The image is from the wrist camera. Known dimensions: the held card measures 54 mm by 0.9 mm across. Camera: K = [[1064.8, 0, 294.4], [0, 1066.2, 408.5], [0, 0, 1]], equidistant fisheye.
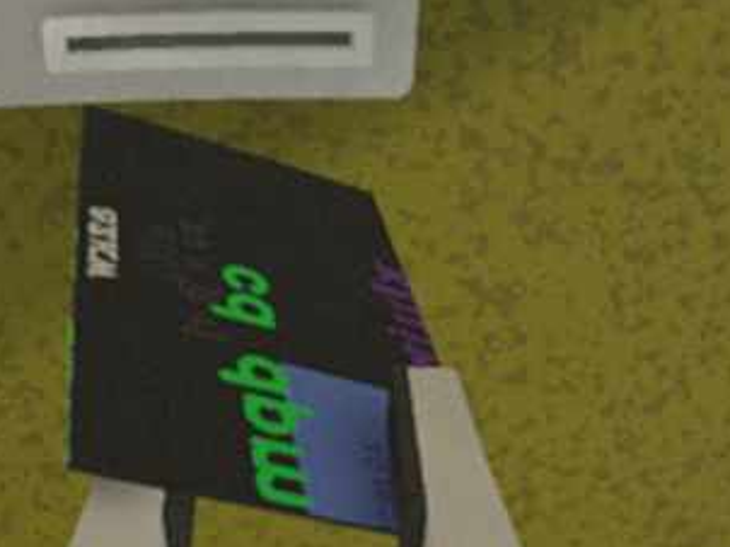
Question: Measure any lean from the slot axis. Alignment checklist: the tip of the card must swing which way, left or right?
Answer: right

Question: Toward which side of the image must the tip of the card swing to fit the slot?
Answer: Right

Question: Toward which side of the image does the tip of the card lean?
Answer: Left

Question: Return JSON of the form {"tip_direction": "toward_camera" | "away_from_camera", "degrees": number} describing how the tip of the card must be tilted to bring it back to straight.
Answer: {"tip_direction": "away_from_camera", "degrees": 2}

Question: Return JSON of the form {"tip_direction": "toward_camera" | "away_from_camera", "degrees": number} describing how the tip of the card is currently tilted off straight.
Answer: {"tip_direction": "toward_camera", "degrees": 2}

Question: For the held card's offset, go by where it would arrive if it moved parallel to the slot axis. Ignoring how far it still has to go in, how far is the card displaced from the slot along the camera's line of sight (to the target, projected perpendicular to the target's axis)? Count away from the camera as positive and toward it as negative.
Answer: +9 mm

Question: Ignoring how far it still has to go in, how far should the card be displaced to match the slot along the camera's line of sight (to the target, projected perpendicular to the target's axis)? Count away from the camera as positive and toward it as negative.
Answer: -9 mm

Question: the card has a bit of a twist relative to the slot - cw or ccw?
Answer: cw

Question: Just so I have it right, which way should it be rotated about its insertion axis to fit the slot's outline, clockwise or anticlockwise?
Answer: Anticlockwise

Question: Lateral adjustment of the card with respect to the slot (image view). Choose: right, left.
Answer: Left

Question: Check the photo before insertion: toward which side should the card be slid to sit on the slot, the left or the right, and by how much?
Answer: The left, 5 mm

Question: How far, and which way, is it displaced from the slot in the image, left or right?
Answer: 5 mm right

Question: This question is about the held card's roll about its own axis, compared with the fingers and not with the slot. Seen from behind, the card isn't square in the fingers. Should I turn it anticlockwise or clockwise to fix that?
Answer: anticlockwise

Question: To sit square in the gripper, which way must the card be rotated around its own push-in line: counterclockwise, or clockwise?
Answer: It must be rotated counterclockwise, by 24 degrees.
